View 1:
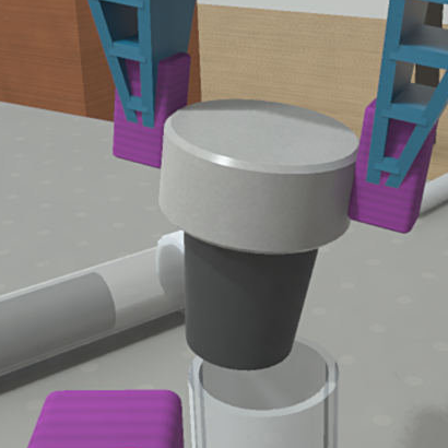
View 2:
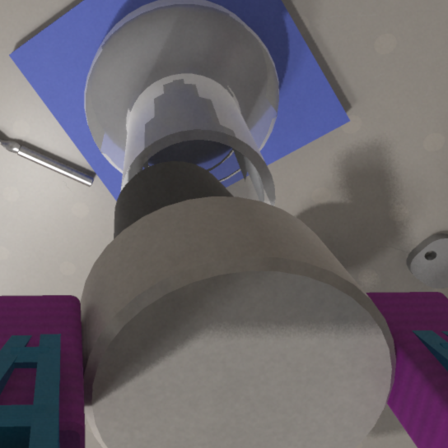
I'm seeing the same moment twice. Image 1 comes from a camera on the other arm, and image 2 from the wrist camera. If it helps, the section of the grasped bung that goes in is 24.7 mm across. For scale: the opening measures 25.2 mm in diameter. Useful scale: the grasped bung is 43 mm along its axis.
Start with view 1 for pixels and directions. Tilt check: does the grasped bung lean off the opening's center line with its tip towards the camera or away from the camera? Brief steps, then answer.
Tip at [239, 338]
30 mm back along its center line: [256, 197]
If it were straight, that would be at [234, 193]
The difference has a component of 2.7 px towards the camera
At about 2.04 px/mm, that's 2.7 / 2.04 = 1.3 mm
Its tail end leans asin(1.3 / 30) = 2° that way, so its tip points away from the camera
=> away

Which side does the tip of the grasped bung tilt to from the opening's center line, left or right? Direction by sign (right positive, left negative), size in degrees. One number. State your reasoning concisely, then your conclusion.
Tip at [239, 338]
30 mm back along its center line: [256, 197]
If it were straight, that would be at [234, 193]
The difference has a component of 21.9 px right
At about 5.56 px/mm, that's 21.9 / 5.56 = 3.9 mm
Its tail end leans asin(3.9 / 30) = 7° that way, so its tip points left
=> -7

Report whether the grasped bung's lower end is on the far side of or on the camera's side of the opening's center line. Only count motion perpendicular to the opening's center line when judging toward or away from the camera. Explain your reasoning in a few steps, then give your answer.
View 1: tip at [239, 338], opening at [263, 370]
View 2: tip at [171, 213], opening at [196, 200]
Let g be the gap along the axis, d the offset away from view 1's camera, and s the offset to the right in view 1
s ≈ -4.5 mm
In view 1 it looks 6.2 mm out along the axis: 0.84 g + 0.55 d + 0.01 s = 6.2
In view 2 it looks 1.6 mm out along the axis: 0.46 g - 0.88 d - 0.15 s = 1.6
Solving: g = 6.1 mm, d = 2.1 mm
=> far side
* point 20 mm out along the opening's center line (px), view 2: [206, 257]
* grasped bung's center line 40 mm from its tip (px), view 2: [232, 376]
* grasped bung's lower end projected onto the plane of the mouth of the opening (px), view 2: [169, 198]
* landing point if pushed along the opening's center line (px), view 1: [240, 365]

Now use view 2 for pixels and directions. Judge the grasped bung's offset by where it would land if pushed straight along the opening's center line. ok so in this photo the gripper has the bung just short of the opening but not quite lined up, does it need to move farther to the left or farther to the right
farther to the right

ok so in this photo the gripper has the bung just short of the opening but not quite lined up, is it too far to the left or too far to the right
too far to the left
